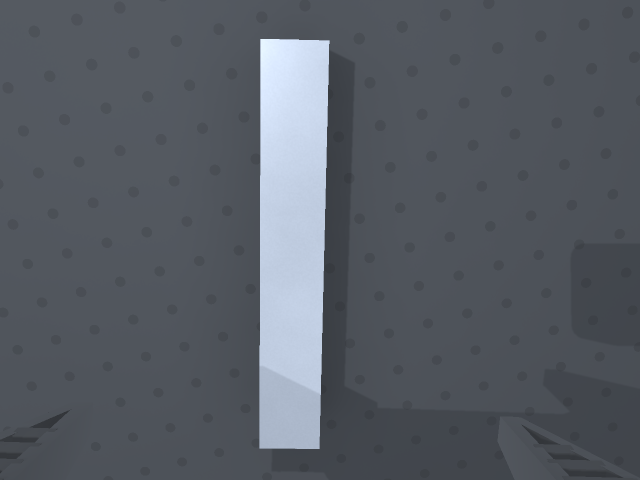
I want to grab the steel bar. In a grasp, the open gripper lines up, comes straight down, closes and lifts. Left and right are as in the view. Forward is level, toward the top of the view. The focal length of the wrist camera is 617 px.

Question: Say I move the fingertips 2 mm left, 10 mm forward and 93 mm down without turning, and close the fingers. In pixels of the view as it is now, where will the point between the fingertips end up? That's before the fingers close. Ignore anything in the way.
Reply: (297, 280)

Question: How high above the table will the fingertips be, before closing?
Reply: 28 mm

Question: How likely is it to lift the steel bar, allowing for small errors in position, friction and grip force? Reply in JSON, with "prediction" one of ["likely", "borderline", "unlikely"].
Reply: {"prediction": "borderline"}

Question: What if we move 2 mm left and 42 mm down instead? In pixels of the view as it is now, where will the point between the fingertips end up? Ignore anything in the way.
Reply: (295, 356)

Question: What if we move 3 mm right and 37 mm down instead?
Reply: (310, 362)

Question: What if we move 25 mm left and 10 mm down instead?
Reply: (202, 403)
